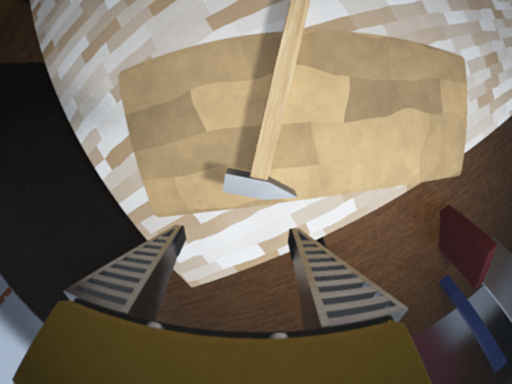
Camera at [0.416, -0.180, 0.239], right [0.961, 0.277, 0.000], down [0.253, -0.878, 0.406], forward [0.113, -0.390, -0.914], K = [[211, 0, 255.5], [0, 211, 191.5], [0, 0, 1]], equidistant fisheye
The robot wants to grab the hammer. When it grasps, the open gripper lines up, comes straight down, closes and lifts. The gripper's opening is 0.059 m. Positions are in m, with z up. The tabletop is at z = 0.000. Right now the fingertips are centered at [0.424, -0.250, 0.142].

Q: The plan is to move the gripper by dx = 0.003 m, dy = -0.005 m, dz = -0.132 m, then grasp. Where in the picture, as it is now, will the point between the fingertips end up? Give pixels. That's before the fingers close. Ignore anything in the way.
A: [247, 170]

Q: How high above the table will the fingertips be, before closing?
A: 0.011 m

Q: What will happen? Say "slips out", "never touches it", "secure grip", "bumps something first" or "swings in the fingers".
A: secure grip

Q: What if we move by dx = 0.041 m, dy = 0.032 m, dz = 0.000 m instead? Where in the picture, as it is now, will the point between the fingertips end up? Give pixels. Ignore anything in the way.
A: [326, 203]

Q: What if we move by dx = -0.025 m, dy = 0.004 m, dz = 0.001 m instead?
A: [193, 218]

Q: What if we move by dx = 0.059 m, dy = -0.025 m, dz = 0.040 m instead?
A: [325, 329]

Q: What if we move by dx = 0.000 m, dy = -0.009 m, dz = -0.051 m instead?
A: [238, 205]
